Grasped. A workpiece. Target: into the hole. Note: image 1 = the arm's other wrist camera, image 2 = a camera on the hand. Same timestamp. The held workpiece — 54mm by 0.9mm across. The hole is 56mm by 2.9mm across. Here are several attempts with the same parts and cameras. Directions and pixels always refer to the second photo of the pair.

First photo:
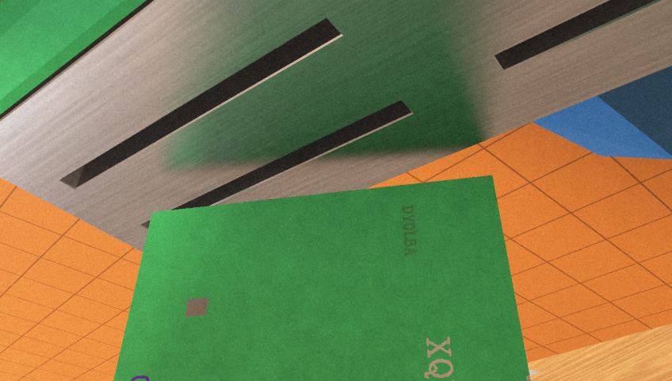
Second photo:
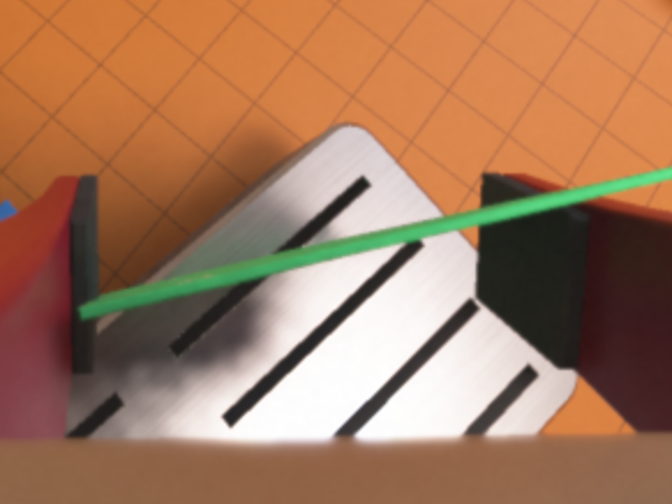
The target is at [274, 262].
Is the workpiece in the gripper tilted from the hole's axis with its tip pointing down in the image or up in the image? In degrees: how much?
0.3 deg down
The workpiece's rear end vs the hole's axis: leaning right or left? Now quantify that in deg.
2.0 deg left
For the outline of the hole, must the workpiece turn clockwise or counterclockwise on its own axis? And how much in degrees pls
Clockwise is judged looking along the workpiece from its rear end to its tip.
25.9 deg counterclockwise
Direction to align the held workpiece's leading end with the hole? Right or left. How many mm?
9.5 mm right
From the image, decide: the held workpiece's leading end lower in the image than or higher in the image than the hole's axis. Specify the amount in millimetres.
0.8 mm lower
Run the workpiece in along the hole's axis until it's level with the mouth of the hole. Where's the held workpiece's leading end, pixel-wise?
[229, 266]

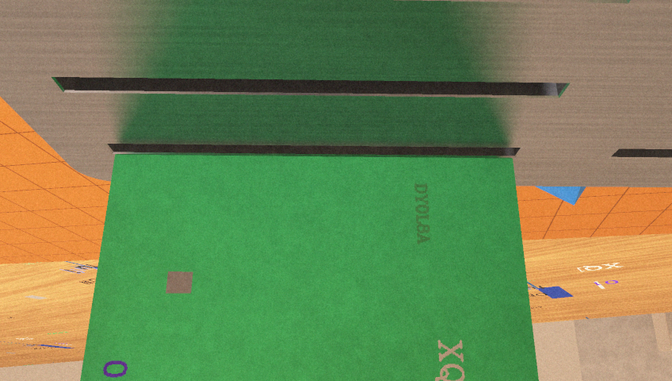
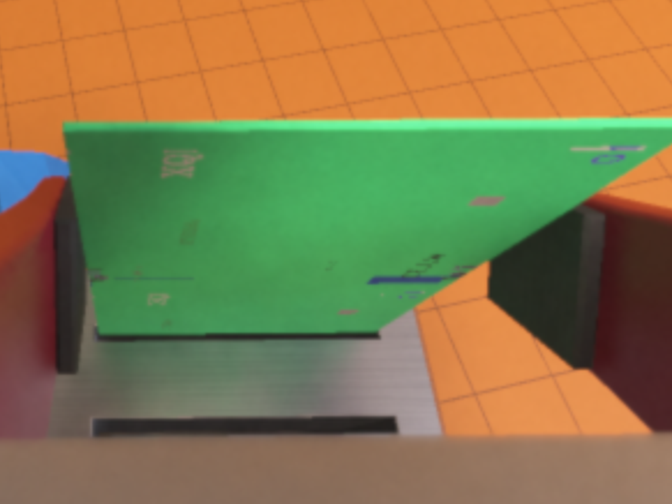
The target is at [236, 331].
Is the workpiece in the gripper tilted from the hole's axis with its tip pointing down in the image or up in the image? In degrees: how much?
0.0 deg
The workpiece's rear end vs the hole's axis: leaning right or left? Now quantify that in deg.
0.0 deg
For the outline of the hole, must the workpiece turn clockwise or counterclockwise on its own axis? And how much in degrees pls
0.0 deg
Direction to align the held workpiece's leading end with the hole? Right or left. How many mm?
0.0 mm
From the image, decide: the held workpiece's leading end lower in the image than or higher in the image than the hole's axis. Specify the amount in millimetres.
0.0 mm
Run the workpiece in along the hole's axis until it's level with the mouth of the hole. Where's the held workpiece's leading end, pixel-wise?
[236, 331]
